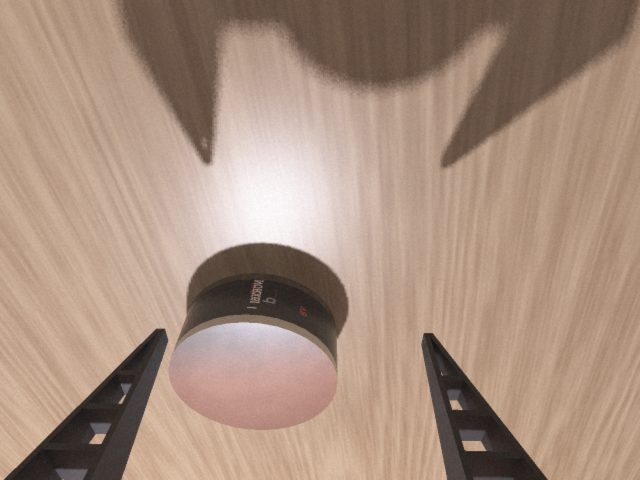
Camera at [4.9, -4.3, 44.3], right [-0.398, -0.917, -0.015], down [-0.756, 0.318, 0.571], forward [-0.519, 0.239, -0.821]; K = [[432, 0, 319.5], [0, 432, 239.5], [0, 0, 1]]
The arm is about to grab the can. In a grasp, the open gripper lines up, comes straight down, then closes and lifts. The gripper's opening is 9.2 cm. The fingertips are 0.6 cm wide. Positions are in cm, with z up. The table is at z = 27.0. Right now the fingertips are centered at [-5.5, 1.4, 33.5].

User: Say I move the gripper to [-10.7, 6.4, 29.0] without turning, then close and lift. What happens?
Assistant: It's held firmly, and lifts cleanly.
